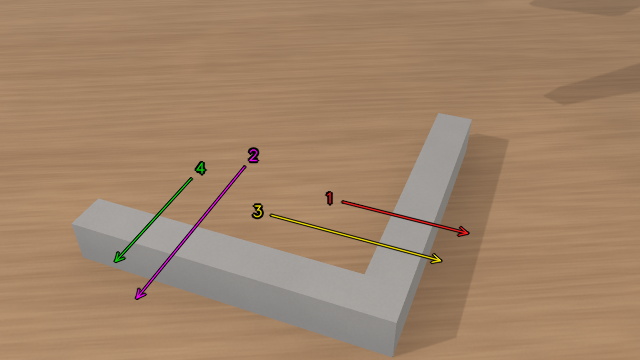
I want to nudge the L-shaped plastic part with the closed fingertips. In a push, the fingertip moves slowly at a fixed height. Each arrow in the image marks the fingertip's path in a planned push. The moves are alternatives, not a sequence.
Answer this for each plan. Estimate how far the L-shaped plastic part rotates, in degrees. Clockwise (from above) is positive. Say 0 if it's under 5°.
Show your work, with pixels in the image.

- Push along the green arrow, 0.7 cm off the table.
Center of mass: (328, 236)
Path: (191, 178) to (115, 261)
Looking along the push, its line passes 6.3 cm right of the center of mass.
Pushing on the right turns it counterclockwise.
Answer: -16

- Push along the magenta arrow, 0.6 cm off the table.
Center of mass: (328, 236)
Path: (244, 166) to (136, 297)
Looking along the push, its line passes 4.7 cm right of the center of mass.
Pushing on the right turns it counterclockwise.
Answer: -24
